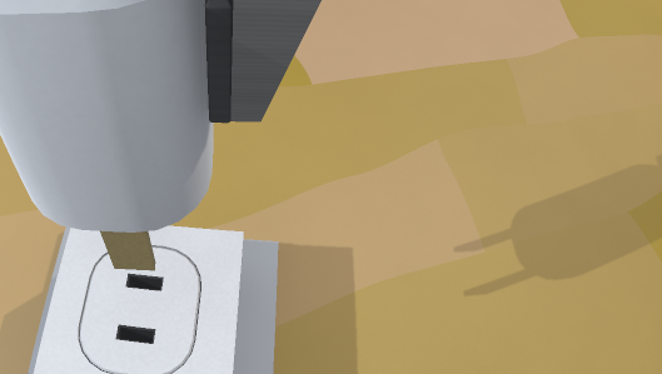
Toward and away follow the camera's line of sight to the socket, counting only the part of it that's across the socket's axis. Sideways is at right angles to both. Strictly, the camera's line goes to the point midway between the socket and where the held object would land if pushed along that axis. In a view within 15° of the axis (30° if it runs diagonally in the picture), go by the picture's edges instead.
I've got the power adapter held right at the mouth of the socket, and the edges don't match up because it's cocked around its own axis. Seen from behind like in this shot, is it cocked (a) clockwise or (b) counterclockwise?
b
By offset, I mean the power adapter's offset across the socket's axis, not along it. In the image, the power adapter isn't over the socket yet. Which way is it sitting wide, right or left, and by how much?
Right, 4.3 mm
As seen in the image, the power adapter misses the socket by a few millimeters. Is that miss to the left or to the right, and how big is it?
To the right, 4.3 mm
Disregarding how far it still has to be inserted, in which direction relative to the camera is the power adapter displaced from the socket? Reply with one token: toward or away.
toward
